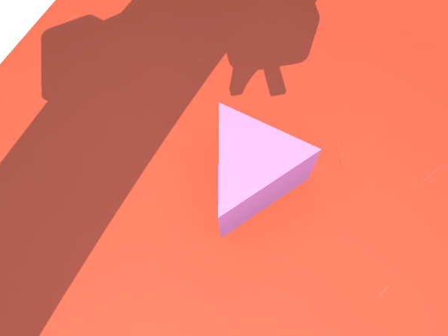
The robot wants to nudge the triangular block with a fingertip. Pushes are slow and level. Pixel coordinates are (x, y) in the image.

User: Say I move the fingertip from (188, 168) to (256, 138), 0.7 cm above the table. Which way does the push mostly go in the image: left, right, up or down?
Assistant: right

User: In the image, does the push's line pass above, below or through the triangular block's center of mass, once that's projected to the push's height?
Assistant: Above it

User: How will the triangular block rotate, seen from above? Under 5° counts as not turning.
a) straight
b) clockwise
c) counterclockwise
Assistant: b
